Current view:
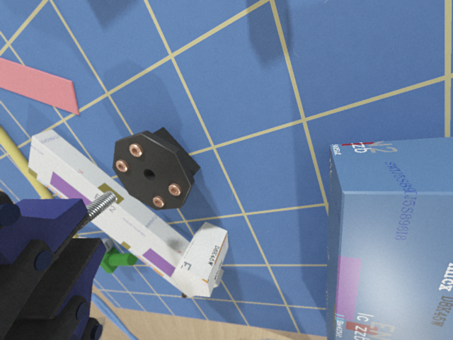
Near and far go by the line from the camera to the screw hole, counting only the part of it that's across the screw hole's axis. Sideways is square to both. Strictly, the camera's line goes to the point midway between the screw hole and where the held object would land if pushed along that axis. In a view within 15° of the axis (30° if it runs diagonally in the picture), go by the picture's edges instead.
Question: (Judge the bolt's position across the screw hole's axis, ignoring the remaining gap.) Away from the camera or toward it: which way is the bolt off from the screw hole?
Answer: away

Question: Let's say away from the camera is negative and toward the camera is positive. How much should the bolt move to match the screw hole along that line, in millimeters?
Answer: +11.1 mm

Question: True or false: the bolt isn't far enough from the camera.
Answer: False
